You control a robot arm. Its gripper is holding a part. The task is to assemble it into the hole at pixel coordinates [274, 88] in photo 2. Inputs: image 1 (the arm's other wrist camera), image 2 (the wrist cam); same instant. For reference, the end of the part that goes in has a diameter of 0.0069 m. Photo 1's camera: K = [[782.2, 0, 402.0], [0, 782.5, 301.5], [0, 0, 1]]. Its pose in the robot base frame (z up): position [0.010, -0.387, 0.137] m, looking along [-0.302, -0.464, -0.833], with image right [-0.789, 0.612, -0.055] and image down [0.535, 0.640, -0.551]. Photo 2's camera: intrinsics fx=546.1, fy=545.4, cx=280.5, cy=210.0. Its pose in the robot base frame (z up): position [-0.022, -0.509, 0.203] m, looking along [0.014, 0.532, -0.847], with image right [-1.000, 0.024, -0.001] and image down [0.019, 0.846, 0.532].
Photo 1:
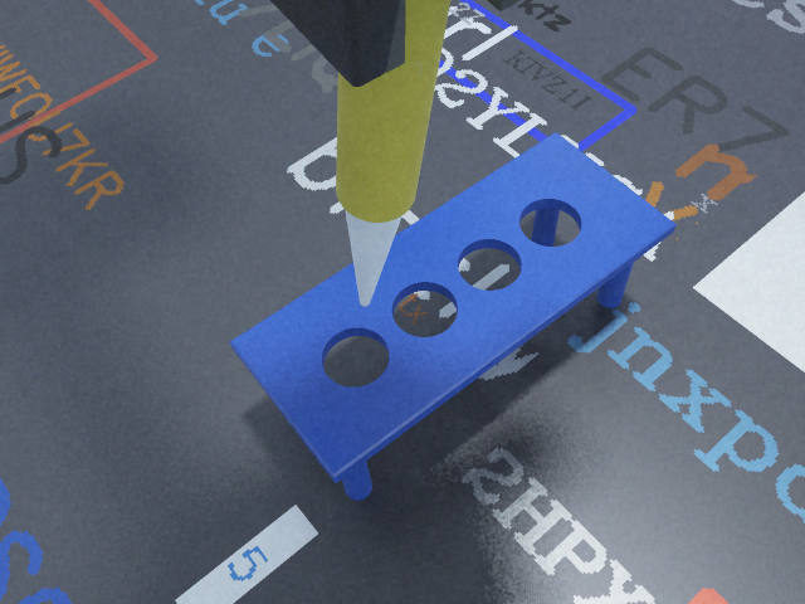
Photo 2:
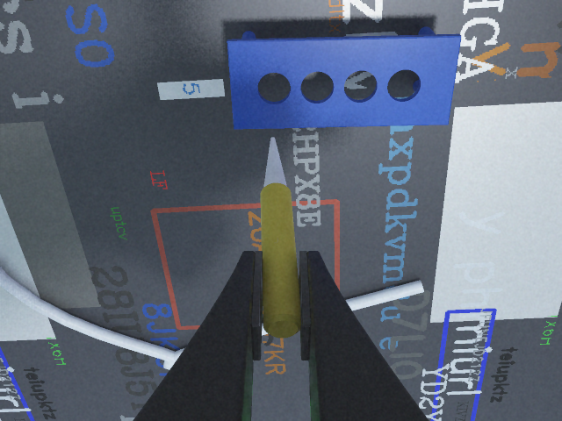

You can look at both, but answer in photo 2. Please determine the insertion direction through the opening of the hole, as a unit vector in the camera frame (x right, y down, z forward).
[0.00, -0.53, 0.85]
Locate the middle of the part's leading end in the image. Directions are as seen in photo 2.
(272, 138)
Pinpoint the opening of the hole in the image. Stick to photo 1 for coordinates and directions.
(355, 356)
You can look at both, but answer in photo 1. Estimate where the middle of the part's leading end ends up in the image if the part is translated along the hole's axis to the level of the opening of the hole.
(379, 387)
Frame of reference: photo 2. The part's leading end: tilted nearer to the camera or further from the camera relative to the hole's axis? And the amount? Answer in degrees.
10 deg nearer
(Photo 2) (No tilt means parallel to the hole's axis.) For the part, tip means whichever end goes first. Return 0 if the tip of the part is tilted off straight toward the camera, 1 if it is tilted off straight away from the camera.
0
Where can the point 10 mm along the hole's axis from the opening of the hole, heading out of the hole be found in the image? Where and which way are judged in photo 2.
(273, 99)
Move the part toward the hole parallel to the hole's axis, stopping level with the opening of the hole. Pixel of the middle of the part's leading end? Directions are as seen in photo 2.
(273, 108)
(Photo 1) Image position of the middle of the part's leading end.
(364, 301)
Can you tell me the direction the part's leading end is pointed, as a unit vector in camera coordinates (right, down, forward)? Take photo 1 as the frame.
[-0.09, 0.45, 0.89]
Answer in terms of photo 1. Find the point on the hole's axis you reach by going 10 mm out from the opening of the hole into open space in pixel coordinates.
(348, 324)
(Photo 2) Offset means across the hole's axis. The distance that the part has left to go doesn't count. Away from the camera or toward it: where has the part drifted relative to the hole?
Away from it
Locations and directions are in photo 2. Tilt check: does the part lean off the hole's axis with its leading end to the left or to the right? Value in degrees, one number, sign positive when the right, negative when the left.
-3
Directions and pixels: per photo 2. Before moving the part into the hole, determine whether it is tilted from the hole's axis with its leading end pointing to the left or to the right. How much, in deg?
3 deg left
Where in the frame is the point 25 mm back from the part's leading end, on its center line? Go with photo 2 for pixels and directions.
(275, 192)
